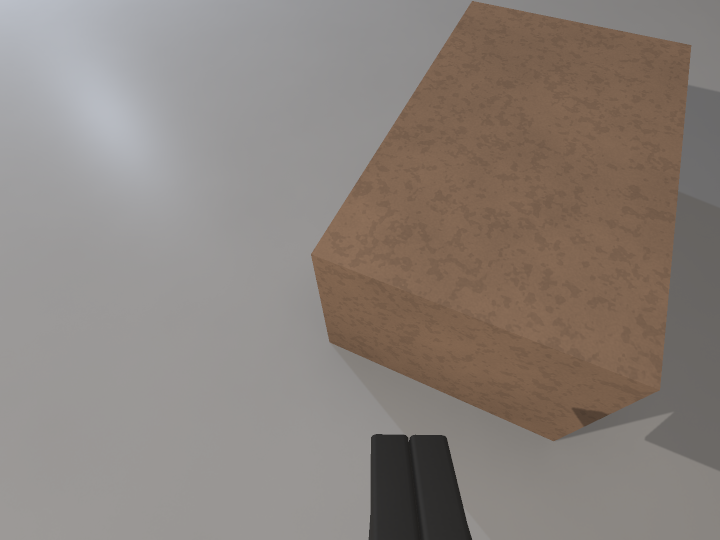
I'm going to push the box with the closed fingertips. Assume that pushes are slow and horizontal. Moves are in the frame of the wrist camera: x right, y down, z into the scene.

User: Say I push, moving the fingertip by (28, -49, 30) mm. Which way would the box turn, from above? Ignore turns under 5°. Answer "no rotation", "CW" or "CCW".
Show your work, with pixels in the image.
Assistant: The push goes from (407, 466) to (480, 278).
In the image, it goes mostly up.
The center of mass is at (508, 195). Projected to the push's height, it's at (529, 144).
The push's line passes through the center of mass.
Pushing up, through the center of mass, slides it with almost no turn.
Answer: no rotation

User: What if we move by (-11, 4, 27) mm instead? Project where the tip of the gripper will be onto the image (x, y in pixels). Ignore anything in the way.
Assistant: (365, 438)

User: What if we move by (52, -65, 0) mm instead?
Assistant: (605, 220)

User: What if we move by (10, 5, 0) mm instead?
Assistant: (443, 486)

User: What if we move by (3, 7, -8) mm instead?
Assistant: (421, 510)

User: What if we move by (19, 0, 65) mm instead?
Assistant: (435, 393)

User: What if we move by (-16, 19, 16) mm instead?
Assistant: (347, 503)
